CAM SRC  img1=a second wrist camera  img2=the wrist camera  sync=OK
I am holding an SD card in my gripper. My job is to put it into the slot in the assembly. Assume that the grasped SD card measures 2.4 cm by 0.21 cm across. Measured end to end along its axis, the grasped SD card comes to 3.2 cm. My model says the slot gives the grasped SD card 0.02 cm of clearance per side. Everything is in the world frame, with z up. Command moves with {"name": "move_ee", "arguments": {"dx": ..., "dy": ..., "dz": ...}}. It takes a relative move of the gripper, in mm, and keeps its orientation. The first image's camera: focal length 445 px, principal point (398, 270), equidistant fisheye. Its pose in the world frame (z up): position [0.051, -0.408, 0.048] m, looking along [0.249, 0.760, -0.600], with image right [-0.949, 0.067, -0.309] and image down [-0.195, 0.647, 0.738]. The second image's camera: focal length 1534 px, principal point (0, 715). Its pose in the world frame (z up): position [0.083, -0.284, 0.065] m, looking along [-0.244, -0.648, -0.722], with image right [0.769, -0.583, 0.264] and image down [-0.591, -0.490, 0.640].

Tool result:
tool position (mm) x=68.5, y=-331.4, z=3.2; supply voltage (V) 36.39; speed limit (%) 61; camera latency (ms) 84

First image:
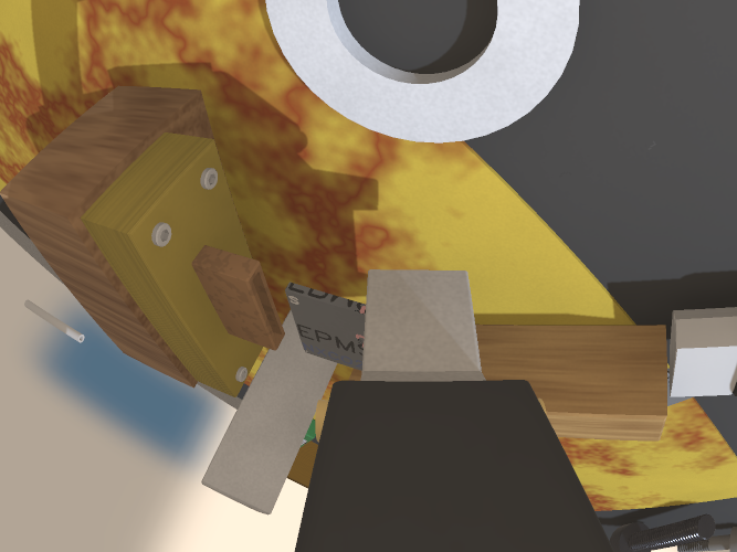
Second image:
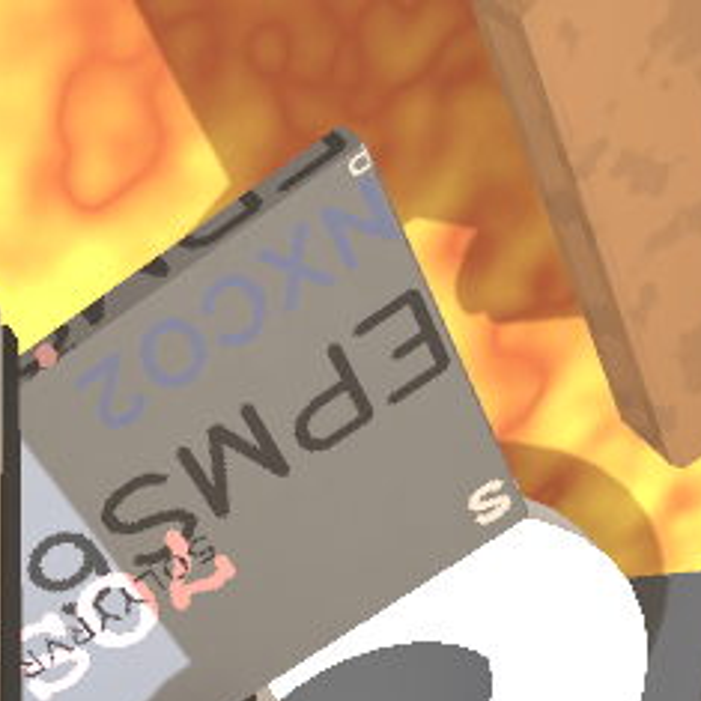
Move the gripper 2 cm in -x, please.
{"name": "move_ee", "arguments": {"dx": -20.0, "dy": 0.0, "dz": 0.0}}

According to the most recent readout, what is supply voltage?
36.39 V

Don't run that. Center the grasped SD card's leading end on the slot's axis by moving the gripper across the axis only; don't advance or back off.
{"name": "move_ee", "arguments": {"dx": 0.0, "dy": 0.0, "dz": 0.0}}
